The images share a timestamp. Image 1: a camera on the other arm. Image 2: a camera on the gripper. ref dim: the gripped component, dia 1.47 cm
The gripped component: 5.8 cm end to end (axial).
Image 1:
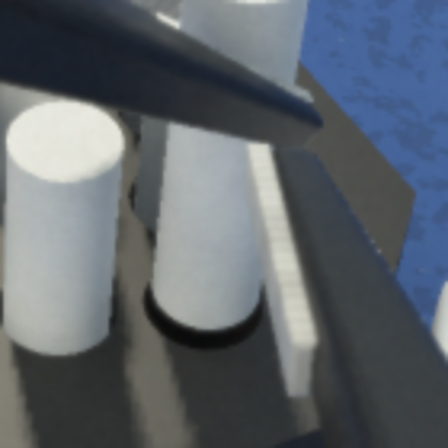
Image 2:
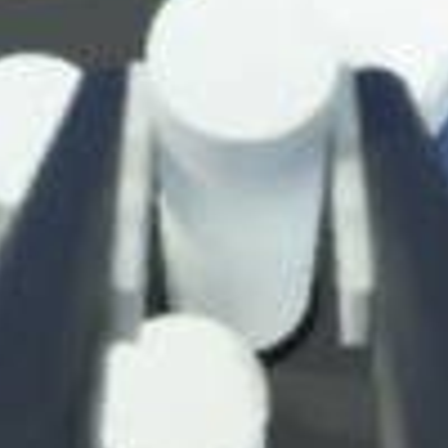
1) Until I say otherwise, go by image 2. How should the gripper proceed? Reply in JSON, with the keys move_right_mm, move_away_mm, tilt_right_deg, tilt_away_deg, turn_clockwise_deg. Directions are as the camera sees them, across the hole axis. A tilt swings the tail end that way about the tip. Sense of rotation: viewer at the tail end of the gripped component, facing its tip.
{"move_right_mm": 0.4, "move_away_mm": -0.3, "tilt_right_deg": 0, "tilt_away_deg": 0, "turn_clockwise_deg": 0}
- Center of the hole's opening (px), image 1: [202, 303]
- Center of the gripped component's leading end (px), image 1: [205, 292]
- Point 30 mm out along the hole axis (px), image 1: [224, 147]
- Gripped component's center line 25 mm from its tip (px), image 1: [222, 163]
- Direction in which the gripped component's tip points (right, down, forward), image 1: [-0.02, 0.72, 0.69]
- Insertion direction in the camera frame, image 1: [-0.02, 0.73, 0.68]
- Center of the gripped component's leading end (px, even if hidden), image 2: [237, 286]
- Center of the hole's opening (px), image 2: [241, 294]
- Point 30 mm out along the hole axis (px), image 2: [242, 190]
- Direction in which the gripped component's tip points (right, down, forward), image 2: [-0.01, 0.42, 0.91]
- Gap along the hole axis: 1.8 mm
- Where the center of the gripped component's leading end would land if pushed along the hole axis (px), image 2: [237, 291]
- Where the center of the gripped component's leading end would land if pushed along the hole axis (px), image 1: [203, 301]
